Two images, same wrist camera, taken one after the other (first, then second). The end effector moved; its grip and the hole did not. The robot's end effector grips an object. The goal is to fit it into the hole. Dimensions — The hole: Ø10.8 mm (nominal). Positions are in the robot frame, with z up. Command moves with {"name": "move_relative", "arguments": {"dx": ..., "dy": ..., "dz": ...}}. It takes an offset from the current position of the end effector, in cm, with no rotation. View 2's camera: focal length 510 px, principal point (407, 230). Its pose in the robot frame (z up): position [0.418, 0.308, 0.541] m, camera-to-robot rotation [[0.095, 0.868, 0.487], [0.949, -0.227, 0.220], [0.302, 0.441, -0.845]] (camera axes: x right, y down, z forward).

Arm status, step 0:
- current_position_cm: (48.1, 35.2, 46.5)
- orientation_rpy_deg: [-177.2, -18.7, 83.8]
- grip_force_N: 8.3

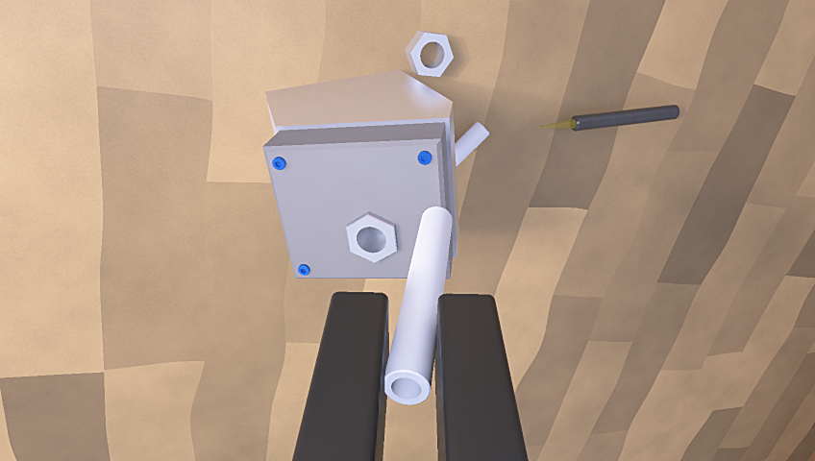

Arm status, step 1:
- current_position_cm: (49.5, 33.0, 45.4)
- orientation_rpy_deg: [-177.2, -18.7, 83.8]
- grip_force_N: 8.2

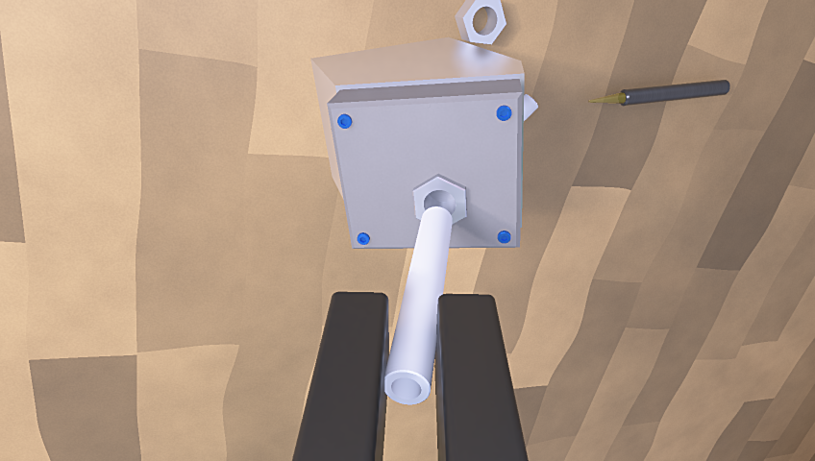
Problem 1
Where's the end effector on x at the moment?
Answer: 49.5 cm
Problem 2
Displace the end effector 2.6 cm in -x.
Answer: {"name": "move_relative", "arguments": {"dx": -2.6, "dy": 0.0, "dz": 0.0}}
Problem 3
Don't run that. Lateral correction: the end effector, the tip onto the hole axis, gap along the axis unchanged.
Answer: {"name": "move_relative", "arguments": {"dx": 0.0, "dy": 0.0, "dz": 0.0}}
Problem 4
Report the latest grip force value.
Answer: 8.2 N
